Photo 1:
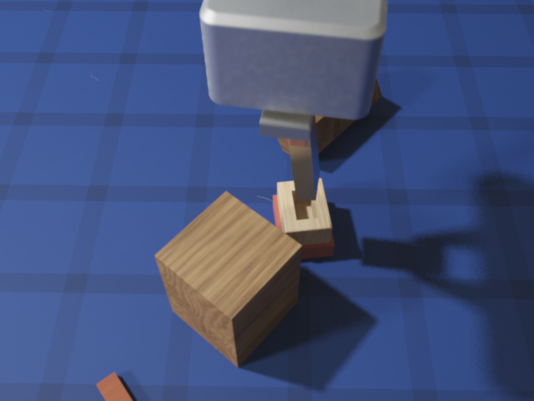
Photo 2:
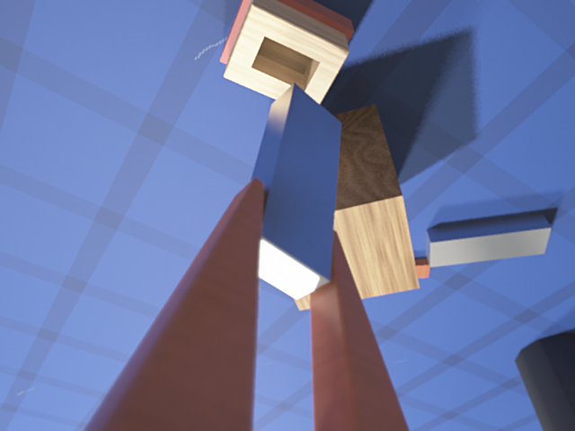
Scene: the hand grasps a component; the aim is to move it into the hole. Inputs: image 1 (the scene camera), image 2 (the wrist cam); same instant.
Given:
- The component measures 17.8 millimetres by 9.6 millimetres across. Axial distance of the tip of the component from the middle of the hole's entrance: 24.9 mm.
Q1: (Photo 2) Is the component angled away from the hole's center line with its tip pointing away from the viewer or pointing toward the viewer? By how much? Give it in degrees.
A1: Toward, 3.5°
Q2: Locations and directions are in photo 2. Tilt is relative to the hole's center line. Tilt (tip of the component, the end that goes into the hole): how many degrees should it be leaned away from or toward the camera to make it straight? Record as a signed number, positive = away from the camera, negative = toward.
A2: 3.5°
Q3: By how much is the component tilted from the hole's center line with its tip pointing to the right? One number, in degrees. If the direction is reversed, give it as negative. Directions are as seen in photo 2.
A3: +7.3
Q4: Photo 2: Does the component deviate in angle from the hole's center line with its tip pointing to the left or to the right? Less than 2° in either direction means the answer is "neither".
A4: Right
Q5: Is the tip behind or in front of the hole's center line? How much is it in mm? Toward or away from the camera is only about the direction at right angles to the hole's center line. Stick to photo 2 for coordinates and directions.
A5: Behind, 3.4 mm
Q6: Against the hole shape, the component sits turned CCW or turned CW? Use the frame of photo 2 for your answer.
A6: CW
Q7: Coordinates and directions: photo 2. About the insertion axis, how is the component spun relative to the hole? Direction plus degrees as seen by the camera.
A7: CW 15.7°
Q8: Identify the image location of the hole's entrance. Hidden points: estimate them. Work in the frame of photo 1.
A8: (304, 204)
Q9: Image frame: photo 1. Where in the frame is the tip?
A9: (308, 186)
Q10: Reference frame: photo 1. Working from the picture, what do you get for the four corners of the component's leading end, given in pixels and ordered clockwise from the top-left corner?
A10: (300, 172), (319, 173), (316, 201), (296, 200)
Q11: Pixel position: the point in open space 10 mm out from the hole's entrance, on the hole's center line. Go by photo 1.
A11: (305, 193)
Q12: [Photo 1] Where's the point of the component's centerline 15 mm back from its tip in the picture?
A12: (305, 165)
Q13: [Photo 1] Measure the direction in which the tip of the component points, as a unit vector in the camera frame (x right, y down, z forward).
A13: [0.13, 0.63, 0.77]
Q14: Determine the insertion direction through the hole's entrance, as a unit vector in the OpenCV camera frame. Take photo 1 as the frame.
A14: [0.00, 0.58, 0.82]
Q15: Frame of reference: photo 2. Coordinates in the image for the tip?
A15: (306, 113)
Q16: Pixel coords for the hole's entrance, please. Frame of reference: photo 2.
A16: (285, 64)
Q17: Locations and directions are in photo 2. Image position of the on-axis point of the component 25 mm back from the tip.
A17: (297, 170)
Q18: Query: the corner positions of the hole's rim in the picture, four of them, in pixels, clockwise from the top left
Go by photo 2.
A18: (264, 35), (320, 62), (304, 91), (250, 67)
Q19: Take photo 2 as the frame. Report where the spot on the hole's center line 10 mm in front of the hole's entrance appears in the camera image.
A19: (285, 78)
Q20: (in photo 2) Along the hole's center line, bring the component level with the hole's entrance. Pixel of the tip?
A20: (304, 74)
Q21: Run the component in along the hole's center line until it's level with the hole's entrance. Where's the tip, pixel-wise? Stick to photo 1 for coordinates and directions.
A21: (305, 214)
